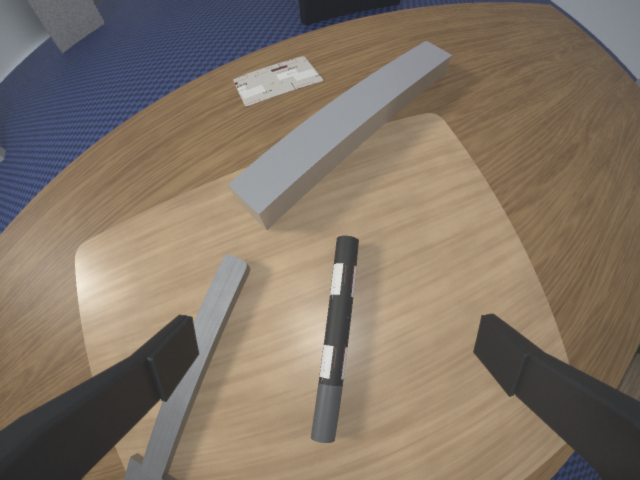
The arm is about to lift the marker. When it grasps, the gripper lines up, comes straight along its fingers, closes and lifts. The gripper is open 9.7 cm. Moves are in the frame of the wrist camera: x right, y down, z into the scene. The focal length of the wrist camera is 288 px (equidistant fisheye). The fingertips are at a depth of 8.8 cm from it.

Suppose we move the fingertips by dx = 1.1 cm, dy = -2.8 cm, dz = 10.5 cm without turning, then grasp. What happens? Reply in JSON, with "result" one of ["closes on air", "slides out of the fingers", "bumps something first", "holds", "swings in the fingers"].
{"result": "slides out of the fingers"}
